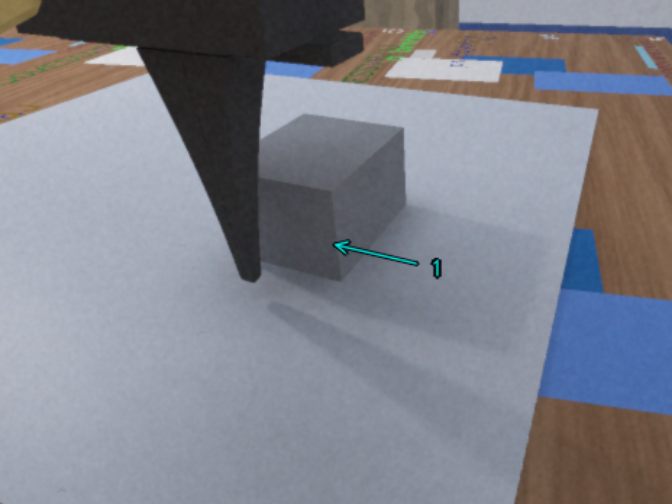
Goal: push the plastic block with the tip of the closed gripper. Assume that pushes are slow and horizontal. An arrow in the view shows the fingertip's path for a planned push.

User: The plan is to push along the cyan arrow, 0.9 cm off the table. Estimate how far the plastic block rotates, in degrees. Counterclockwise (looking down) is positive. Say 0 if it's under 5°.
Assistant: -11
